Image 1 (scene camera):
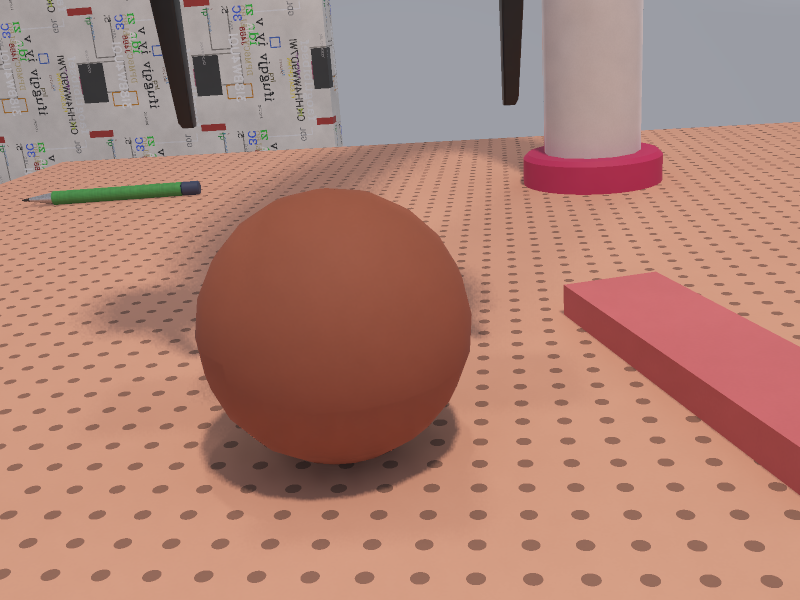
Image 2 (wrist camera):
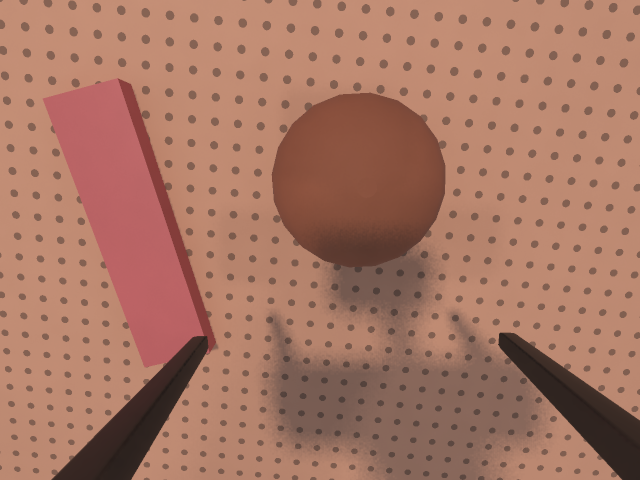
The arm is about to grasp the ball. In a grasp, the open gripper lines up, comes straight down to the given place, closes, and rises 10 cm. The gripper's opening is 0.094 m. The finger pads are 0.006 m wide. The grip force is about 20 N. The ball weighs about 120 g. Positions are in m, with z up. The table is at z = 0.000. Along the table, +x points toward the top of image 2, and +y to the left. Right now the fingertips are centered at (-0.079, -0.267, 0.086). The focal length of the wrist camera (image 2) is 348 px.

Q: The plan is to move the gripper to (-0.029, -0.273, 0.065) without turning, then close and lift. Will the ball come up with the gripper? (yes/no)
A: no

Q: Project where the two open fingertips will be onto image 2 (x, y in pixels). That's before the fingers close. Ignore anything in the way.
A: (234, 182) and (500, 178)

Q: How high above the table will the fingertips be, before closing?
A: 0.065 m

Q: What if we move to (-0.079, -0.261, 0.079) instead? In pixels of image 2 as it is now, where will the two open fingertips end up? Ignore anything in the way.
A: (196, 332) and (471, 329)

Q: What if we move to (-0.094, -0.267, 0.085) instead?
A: (211, 380) and (493, 377)
